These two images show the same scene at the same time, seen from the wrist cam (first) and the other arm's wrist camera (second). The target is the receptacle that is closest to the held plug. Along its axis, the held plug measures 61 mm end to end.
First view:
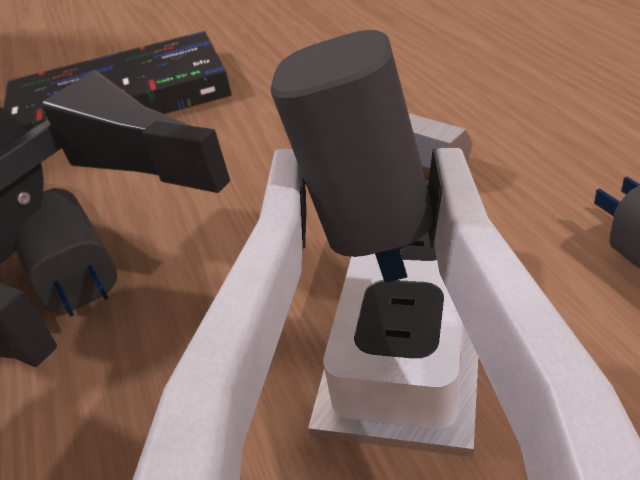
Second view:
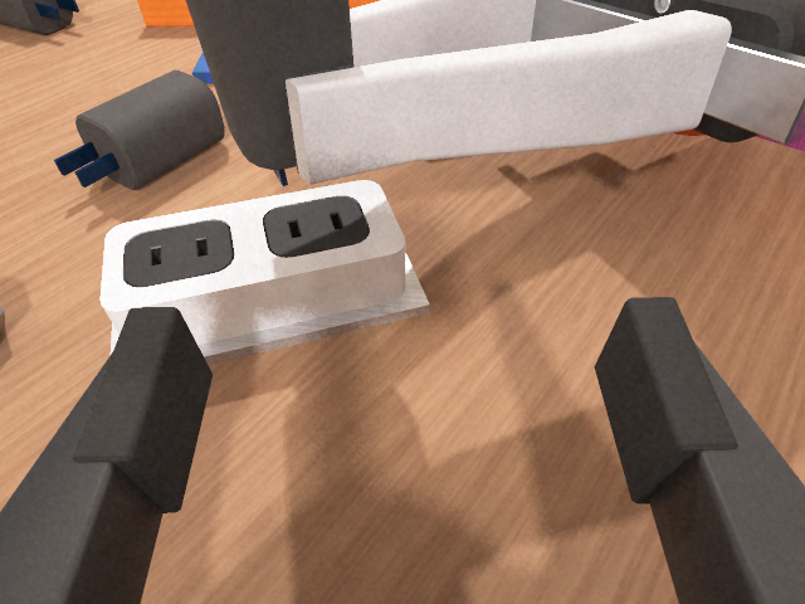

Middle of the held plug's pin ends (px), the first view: [394, 264]
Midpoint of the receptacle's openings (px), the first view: [399, 316]
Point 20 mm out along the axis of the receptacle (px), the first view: [396, 266]
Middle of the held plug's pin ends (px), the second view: [302, 170]
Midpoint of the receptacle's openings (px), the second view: [315, 224]
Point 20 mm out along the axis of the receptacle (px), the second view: [306, 167]
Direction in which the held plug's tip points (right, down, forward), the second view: [-0.01, 0.50, 0.87]
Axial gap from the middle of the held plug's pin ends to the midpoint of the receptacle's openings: 20 mm
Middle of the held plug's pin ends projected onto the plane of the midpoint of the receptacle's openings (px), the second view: [312, 226]
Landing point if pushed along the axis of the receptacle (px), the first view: [398, 313]

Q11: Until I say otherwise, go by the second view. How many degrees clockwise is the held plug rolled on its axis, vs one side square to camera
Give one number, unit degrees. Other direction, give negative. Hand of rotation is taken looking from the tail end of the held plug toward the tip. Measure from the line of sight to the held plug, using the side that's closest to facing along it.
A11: -16

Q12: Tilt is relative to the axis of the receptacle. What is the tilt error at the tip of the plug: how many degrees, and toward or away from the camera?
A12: 11° away from the camera

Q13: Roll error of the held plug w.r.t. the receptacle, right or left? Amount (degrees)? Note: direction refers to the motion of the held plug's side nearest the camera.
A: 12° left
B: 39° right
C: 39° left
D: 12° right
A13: D

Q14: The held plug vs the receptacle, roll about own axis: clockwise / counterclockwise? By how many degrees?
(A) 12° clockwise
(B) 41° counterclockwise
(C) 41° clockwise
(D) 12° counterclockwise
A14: D

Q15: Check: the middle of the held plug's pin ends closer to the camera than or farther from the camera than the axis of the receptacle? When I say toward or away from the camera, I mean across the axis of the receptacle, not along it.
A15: Closer

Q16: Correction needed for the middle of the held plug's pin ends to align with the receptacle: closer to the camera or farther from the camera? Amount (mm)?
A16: Farther, 1 mm
